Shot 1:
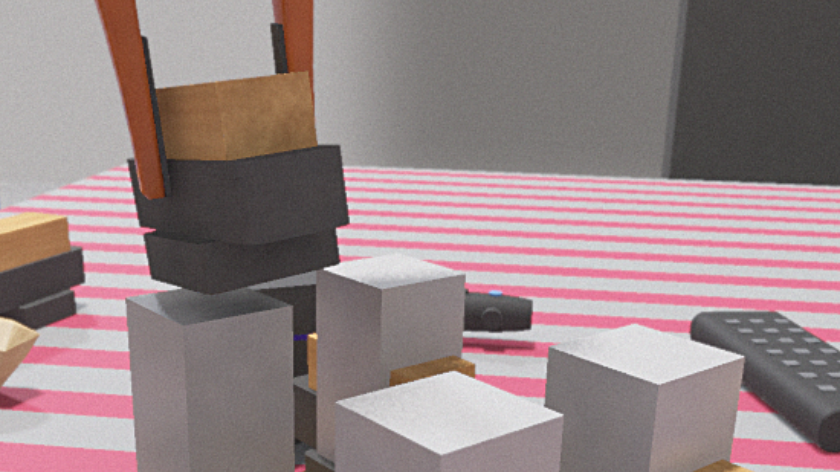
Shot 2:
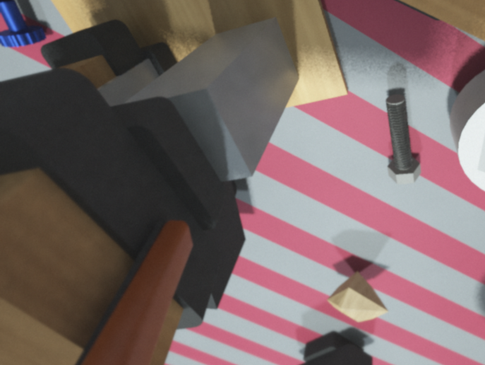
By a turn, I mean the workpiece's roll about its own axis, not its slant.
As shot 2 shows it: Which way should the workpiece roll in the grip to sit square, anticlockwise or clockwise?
clockwise
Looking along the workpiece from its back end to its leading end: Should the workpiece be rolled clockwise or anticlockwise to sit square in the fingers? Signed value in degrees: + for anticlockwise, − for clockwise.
-16
